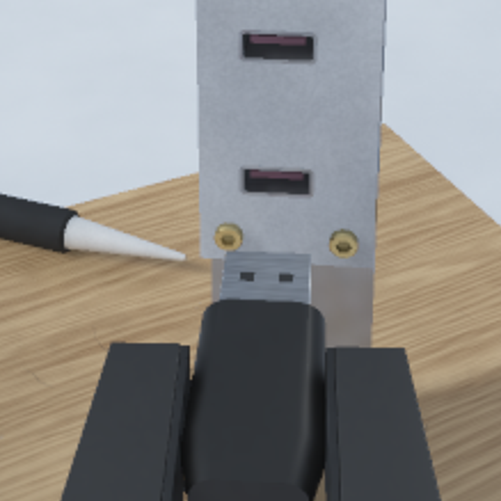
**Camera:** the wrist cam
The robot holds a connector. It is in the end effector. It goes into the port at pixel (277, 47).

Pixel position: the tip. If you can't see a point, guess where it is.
(268, 264)
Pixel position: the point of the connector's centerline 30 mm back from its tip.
(254, 432)
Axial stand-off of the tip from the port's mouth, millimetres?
40.1 mm
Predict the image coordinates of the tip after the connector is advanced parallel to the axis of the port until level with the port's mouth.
(288, 118)
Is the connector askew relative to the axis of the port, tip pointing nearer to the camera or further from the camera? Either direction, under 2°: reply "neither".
neither
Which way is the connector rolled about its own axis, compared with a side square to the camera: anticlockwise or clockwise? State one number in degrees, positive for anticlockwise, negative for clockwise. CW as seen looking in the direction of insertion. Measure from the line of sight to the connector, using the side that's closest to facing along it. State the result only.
4
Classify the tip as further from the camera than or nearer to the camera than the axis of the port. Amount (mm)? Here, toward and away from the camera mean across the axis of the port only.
further, 13.5 mm
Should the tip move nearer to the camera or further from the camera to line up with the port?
nearer
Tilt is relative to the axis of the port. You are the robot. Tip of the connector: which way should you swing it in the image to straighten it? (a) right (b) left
a
